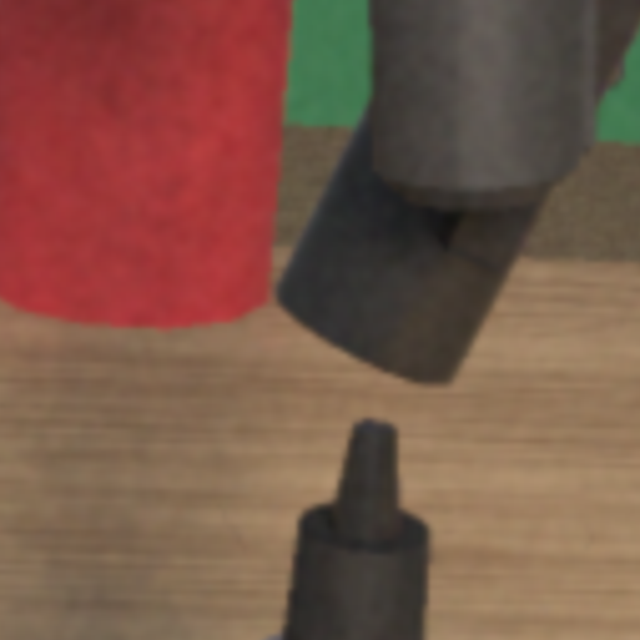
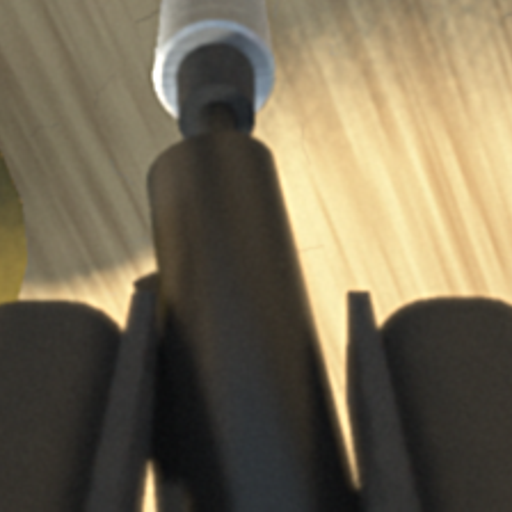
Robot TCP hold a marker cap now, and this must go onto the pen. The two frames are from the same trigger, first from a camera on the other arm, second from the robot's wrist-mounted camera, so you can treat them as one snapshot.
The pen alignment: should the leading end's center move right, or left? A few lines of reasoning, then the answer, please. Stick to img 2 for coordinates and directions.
Leading end at [211, 172], pen at [217, 152]
Gap along the axis ≈ 5.9 mm
Pushed straight on, it lands at [210, 141]
Its miss has a component of 6.7 px left
Scale that way ≈ 9.97 px/mm
Offset = 6.7 / 9.97 = 0.7 mm
=> Right
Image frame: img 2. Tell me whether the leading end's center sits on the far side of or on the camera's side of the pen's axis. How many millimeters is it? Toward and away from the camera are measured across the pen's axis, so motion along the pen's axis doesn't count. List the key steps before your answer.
Img 2: leading end at [211, 172], pen at [217, 152]
Img 1: leading end at [362, 338], pen at [374, 427]
Let g be the gap along the axis, d the offset away from img 2's camera, and s the offset to the right in img 2
s ≈ -0.7 mm
In img 2 it looks 1.9 mm out along the axis: 0.5 g + 0.86 d + 0.01 s = 1.9
In img 1 it looks 5.3 mm out along the axis: 0.94 g - 0.05 d + 0.34 s = 5.3
Solving: g = 5.8 mm, d = -1.2 mm
=> 1.2 mm to the camera's side
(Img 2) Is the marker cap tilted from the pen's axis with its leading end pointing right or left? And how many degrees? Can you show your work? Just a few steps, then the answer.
Leading end at [211, 172]
20 mm back along its center line: [247, 371]
If it were straight, that would be at [213, 313]
The difference has a component of 33.3 px right
At about 12.92 px/mm, that's 33.3 / 12.92 = 2.6 mm
Its back end leans asin(2.6 / 20) = 7° that way, so its leading end points left
=> 7 degrees left
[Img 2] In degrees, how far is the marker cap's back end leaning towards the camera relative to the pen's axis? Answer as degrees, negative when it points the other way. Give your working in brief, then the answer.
If it were straight, the marker cap would be seen about 31° from end-on
It's seen about 52° from end-on
Its back end leans 52 - 31 = 21° away from the camera, so its leading end points towards the camera
=> -21
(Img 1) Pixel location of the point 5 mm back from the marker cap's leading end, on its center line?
[399, 266]
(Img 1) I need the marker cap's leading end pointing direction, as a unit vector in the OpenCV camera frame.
[-0.44, 0.87, 0.22]
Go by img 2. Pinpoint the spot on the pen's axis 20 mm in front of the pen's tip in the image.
[221, 277]
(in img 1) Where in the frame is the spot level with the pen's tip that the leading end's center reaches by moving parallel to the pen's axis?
[353, 427]
